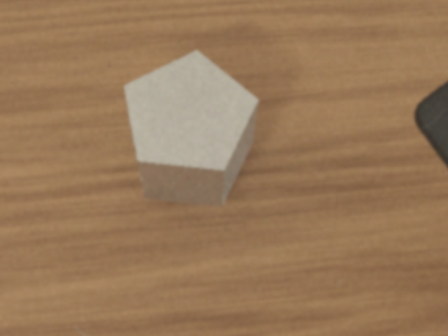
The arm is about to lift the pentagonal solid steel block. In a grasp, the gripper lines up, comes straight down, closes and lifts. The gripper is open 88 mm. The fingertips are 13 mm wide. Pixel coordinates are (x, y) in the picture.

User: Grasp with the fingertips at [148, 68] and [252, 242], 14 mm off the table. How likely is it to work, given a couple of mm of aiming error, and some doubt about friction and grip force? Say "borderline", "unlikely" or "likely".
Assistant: likely
